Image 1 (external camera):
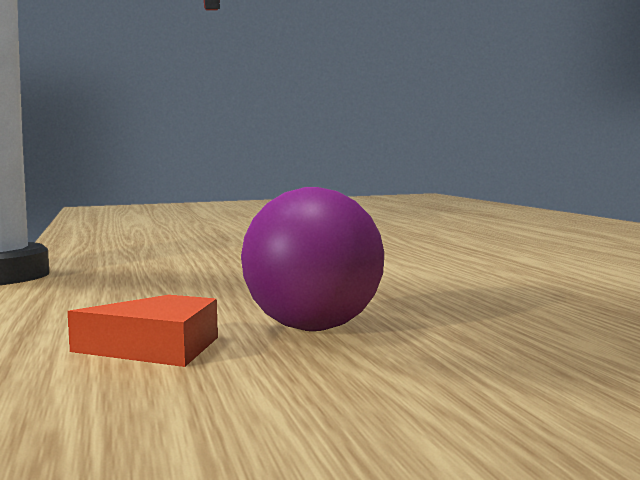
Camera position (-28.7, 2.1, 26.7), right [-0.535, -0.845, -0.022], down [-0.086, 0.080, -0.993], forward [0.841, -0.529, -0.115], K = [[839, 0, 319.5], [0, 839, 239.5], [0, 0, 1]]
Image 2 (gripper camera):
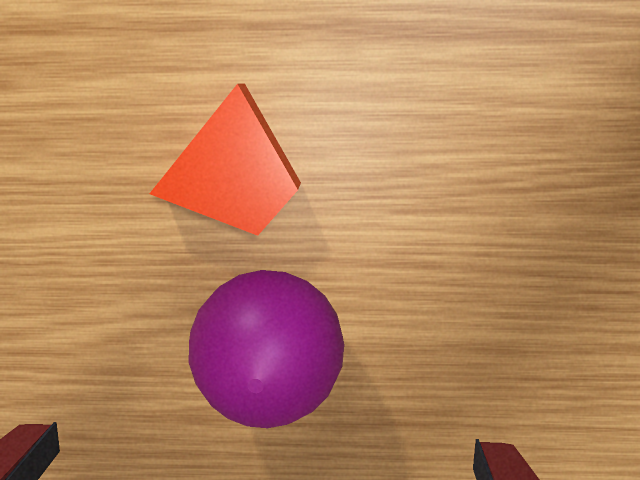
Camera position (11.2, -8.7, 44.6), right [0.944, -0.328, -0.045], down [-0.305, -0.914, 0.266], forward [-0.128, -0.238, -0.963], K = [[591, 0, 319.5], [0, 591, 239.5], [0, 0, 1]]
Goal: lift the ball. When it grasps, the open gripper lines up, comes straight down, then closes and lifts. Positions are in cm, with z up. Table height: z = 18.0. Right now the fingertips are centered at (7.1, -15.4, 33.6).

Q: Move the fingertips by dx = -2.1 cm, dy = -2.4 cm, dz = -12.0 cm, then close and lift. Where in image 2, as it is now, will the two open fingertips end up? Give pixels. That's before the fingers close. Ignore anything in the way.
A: (171, 333) and (382, 340)

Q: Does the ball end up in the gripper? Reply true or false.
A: true

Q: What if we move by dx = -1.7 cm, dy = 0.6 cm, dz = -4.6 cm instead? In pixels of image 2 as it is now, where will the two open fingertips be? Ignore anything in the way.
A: (72, 341) and (378, 352)
